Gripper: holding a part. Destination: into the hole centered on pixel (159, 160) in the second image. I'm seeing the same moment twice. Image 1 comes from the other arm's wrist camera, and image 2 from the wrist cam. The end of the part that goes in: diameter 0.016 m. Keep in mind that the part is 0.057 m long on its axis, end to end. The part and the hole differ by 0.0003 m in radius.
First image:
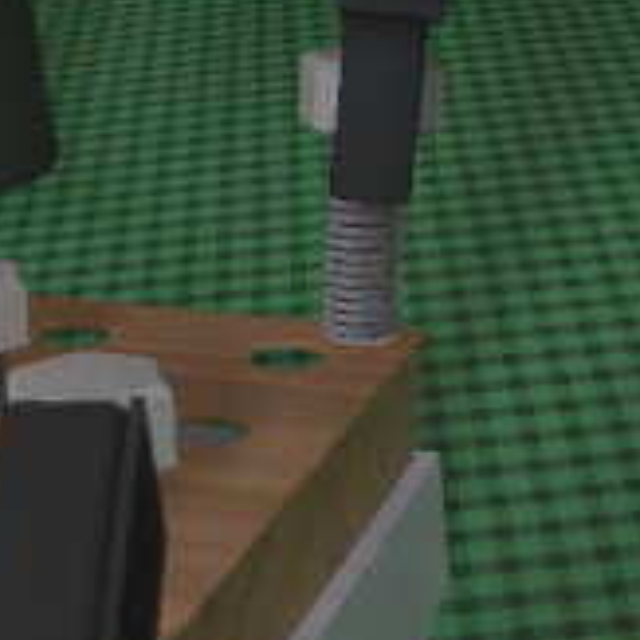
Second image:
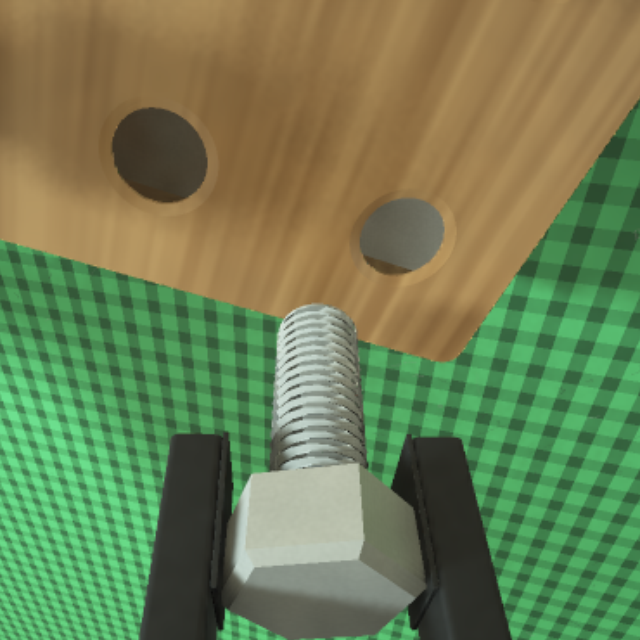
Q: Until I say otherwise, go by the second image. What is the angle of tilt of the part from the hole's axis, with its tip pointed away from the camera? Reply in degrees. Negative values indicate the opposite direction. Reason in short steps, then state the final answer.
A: Tip at (317, 334)
50 mm back along its center line: (319, 558)
If it were straight, that would be at (332, 552)
The difference has a component of 6.9 px away from the camera
At about 4.05 px/mm, that's 6.9 / 4.05 = 1.7 mm
Its back end leans asin(1.7 / 50) = 2° that way, so its tip points toward the camera
Answer: -2
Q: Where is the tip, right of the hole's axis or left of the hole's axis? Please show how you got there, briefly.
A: Tip at (317, 334), hole at (159, 160)
Gap along the axis ≈ 9.6 mm
Pushed straight in, it lands at (315, 306)
Its miss has a component of 167.4 px right
Scale that way ≈ 5.23 px/mm
Offset = 167.4 / 5.23 = 32.0 mm
Answer: right
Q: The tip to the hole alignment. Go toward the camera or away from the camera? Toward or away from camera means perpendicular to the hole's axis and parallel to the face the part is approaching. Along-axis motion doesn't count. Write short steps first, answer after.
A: The second image: tip at (317, 334), hole at (159, 160)
The first image: tip at (360, 333), hole at (205, 429)
Let g be the gap along the axis, d the offset away from the second image's camera, and s the offset to the right in the second image
s ≈ 32.0 mm
In the second image it looks 15.9 mm out along the axis: 0.4 g + 0.86 d - 0.32 s = 15.9
In the first image it looks 18.3 mm out along the axis: 0.93 g - 0.07 d + 0.35 s = 18.3
Solving: g = 9.6 mm, d = 25.9 mm
Answer: toward
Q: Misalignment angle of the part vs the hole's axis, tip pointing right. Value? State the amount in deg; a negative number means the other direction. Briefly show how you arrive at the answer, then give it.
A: Tip at (317, 334)
50 mm back along its center line: (319, 558)
If it were straight, that would be at (332, 552)
The difference has a component of 10.9 px left
At about 7.07 px/mm, that's 10.9 / 7.07 = 1.5 mm
Its back end leans asin(1.5 / 50) = 2° that way, so its tip points right
Answer: +2
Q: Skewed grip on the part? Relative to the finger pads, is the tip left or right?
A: right
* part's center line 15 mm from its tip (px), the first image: (363, 262)
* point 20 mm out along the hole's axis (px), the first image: (202, 327)
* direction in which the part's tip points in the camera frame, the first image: [-0.05, 0.94, 0.34]
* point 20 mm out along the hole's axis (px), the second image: (139, 212)
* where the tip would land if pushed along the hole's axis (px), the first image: (360, 378)
